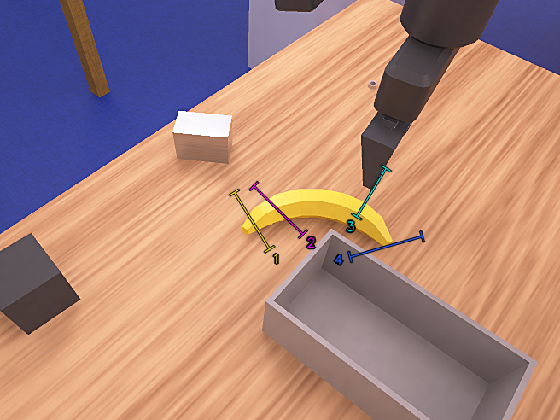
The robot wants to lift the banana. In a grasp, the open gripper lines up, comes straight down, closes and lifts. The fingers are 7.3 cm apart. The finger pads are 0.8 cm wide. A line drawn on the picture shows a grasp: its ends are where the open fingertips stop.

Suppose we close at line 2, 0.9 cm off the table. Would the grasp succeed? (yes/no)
yes
